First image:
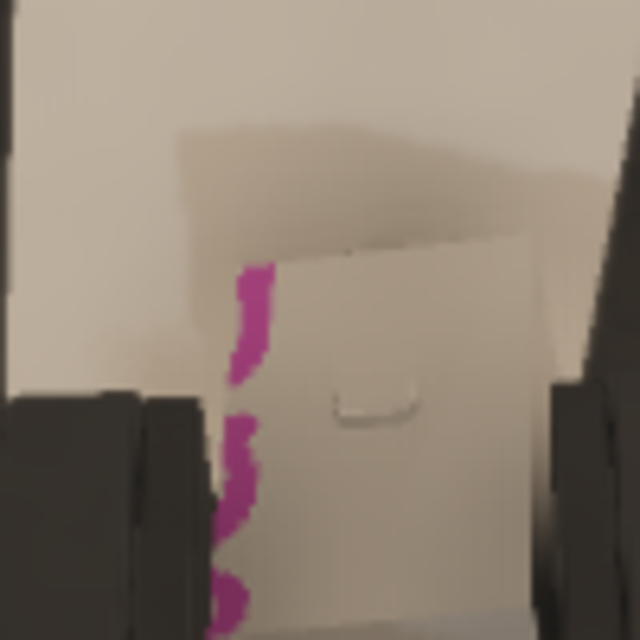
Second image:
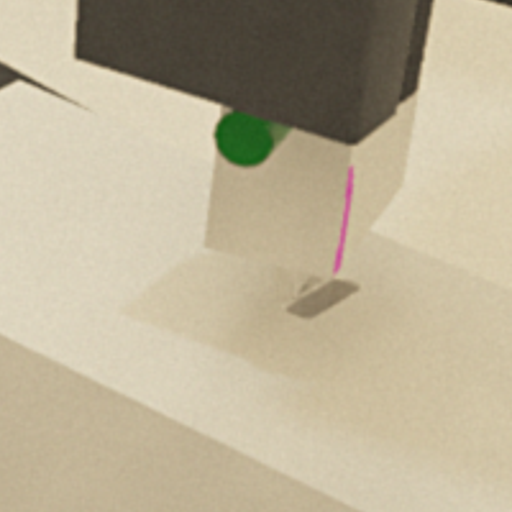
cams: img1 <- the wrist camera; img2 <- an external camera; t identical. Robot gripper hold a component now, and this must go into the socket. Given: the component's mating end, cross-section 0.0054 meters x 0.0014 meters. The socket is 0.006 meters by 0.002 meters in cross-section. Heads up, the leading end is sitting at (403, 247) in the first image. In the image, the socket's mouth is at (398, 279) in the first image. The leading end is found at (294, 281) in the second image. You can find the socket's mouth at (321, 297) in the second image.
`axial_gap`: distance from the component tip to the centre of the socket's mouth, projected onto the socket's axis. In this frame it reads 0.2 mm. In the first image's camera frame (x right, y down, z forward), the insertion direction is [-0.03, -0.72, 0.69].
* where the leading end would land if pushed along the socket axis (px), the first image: (403, 245)
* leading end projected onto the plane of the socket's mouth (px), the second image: (294, 284)
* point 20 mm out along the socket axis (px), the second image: (369, 13)
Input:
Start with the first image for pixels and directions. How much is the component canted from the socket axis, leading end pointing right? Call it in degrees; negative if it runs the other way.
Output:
1
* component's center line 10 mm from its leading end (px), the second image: (314, 146)
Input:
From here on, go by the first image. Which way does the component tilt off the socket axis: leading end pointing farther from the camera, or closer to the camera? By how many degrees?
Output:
0°
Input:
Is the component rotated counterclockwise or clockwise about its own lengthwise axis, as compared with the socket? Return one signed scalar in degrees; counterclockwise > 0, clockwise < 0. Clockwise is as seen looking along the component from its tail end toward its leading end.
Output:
16
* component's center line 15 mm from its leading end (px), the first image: (394, 472)
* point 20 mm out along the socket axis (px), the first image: (395, 585)
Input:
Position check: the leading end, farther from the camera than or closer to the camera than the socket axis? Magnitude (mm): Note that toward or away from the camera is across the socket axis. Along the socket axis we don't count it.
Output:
2 mm closer
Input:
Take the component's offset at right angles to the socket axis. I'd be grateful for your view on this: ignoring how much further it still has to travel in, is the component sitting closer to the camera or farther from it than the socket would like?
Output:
closer
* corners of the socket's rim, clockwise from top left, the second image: (281, 307), (336, 275), (362, 286), (307, 319)
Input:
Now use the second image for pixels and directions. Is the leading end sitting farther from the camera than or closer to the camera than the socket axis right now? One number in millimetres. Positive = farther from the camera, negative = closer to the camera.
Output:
1
